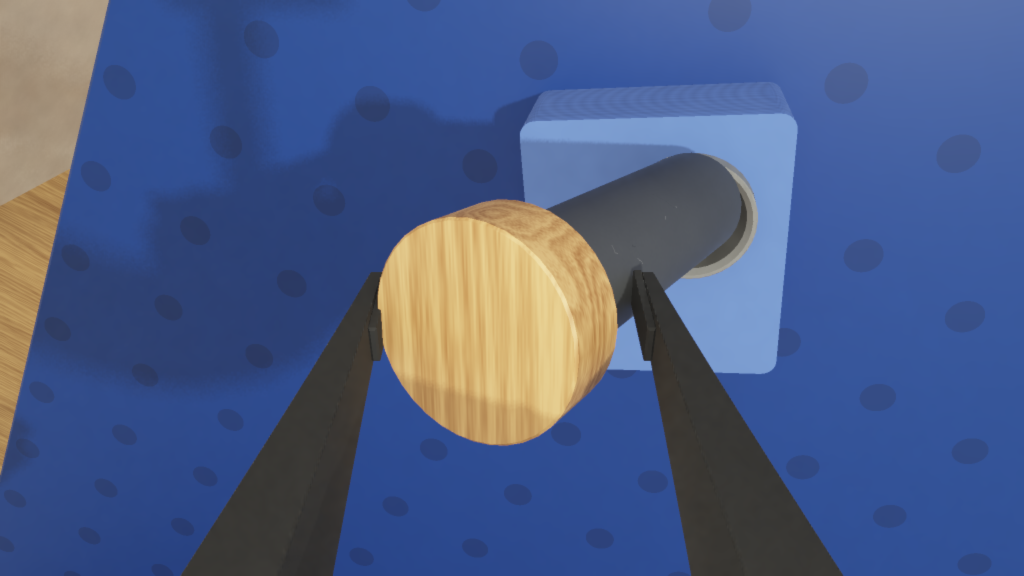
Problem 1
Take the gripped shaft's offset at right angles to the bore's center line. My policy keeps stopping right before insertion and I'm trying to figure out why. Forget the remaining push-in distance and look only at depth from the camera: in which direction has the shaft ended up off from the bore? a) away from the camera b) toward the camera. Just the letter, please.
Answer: b
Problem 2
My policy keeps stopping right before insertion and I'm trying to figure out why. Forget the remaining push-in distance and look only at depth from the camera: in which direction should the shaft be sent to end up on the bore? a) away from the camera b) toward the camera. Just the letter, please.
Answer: a
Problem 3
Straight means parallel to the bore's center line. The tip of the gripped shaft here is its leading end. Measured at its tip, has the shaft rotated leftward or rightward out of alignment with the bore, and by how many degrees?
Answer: Rightward, 19°
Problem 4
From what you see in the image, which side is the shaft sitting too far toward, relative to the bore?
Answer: The right
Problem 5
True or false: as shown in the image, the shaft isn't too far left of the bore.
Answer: True
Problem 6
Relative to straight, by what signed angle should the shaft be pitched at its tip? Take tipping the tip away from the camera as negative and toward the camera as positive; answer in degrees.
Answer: +13°
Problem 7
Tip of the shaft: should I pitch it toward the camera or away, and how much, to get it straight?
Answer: Toward, 13°
